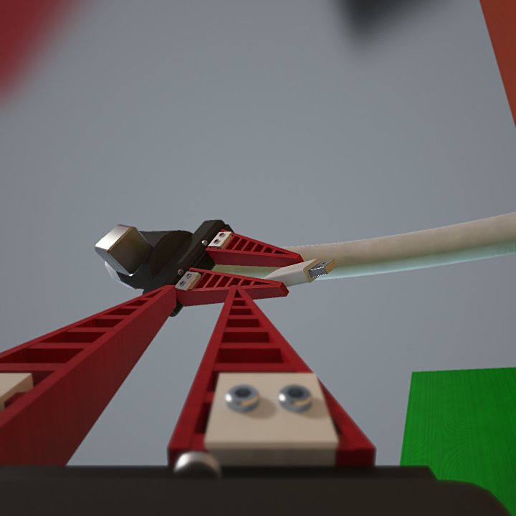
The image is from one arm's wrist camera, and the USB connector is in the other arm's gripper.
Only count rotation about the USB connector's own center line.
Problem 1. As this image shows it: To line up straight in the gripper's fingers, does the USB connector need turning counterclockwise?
Yes
